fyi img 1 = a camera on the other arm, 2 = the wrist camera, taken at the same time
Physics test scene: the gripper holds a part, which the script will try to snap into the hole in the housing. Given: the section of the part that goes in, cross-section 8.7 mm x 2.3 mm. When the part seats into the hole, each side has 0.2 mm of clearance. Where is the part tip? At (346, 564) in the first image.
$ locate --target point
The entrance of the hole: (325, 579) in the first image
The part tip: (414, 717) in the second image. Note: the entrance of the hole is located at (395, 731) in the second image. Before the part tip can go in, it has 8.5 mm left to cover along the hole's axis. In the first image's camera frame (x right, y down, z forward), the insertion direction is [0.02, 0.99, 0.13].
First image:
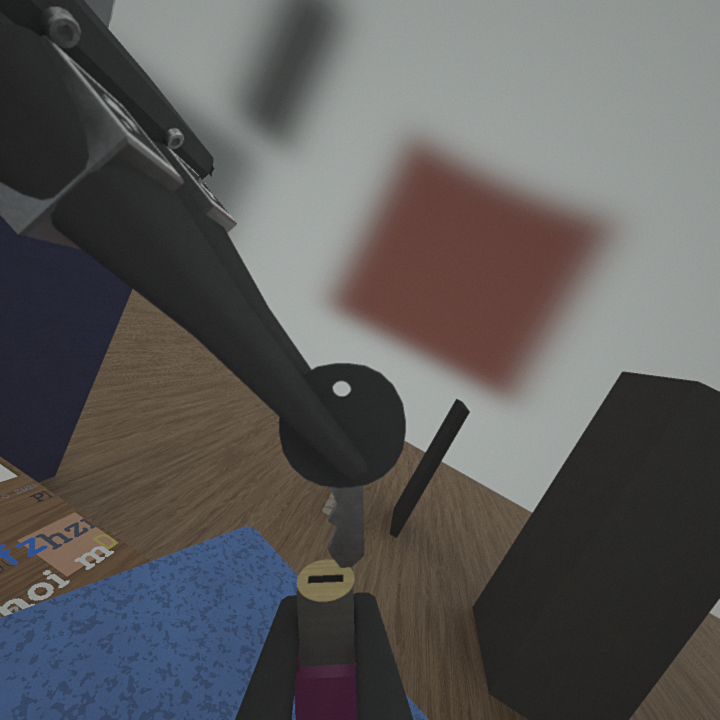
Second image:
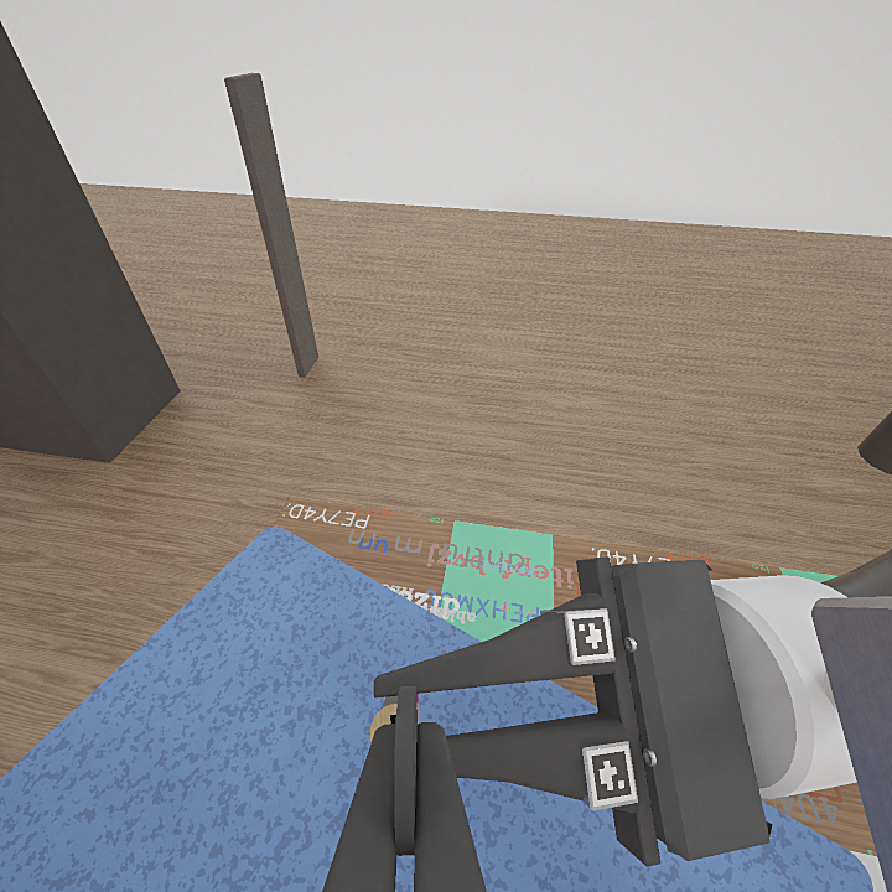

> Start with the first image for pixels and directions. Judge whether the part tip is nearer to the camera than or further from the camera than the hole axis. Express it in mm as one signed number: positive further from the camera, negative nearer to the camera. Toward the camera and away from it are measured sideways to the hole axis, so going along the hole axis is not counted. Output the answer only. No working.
-6
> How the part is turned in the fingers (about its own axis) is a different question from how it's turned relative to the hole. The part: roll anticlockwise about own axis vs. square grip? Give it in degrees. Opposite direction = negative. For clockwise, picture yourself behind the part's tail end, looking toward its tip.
0
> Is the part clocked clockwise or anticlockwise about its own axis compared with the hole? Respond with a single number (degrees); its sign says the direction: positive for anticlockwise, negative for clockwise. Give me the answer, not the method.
-1
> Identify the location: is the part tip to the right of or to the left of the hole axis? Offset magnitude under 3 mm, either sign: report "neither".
right
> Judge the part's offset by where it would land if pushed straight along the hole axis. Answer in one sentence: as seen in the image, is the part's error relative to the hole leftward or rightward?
Its error is rightward.
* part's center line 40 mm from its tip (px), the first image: (342, 398)
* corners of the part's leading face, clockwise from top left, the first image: (340, 561), (351, 560), (351, 567), (340, 567)
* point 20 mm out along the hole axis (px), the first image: (323, 505)
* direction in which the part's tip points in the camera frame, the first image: [0.02, 0.99, 0.13]
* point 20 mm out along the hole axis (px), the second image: (388, 756)
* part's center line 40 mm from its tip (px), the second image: (406, 774)
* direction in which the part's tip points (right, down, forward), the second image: [-0.02, 0.30, 0.95]
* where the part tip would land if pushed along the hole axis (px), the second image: (415, 710)
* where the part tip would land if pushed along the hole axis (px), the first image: (346, 596)
